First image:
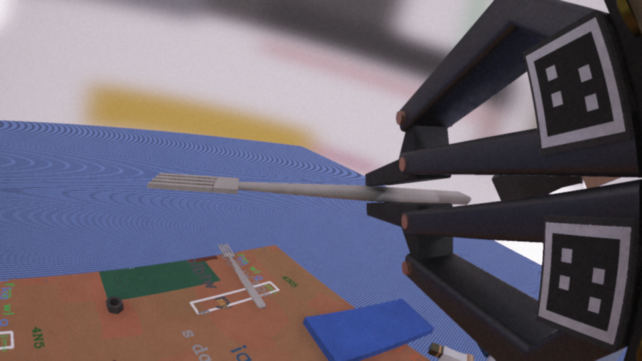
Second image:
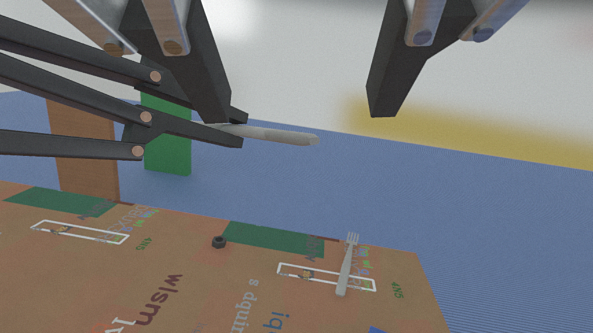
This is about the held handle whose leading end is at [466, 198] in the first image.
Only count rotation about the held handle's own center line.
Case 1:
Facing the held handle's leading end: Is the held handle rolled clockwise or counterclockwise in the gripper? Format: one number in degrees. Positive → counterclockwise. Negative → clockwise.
18
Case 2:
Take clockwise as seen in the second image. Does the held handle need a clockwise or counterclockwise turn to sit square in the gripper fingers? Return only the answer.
clockwise
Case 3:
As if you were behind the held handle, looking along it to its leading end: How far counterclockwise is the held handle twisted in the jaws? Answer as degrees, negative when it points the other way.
-18
